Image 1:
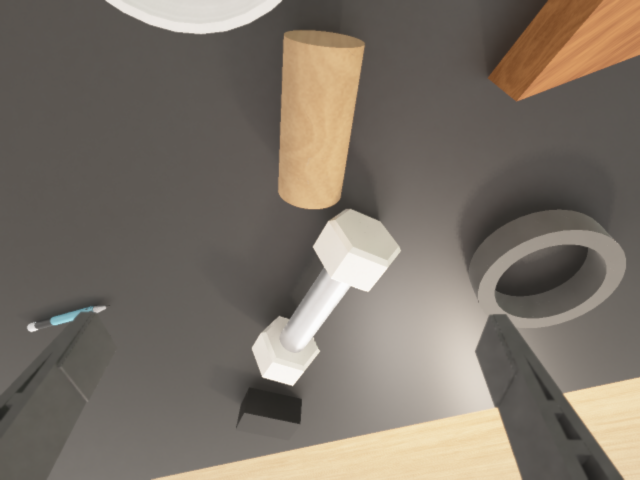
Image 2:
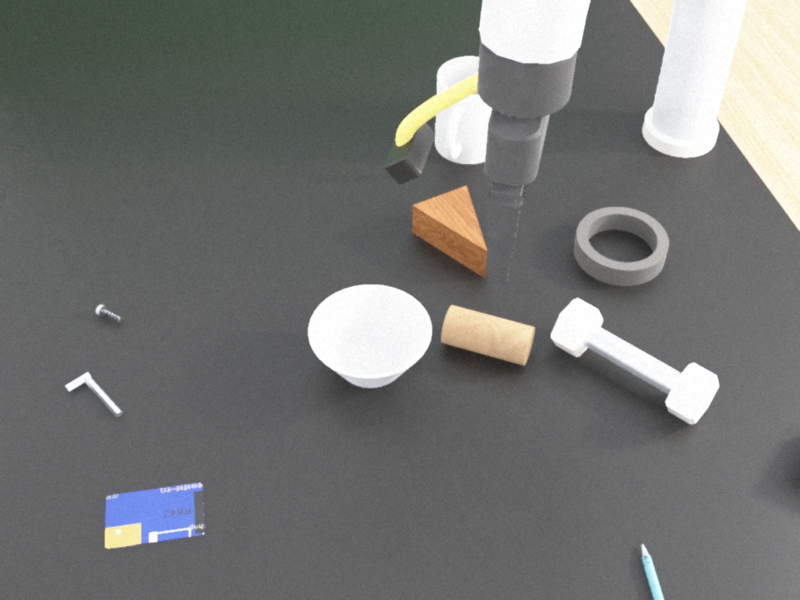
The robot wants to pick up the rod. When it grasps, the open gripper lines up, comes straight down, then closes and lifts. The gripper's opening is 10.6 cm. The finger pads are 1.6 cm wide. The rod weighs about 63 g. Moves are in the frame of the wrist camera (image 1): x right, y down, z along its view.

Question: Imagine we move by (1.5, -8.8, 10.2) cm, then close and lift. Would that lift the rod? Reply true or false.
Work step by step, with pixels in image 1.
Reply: Open fingertips: (239, 131) and (428, 129)
Their height above the table: 2.1 cm
Way in: clear.
The fingers overlap it by 1.9 cm from their tips.
Width at the pads: 3.9 cm
Once gripped, the pads press on it head-on.
Weight: about 63 g
Center of mass: (316, 124), 0.3 cm horizontally from the middle of where it's gripped
The pads can hold that.
Answer: true
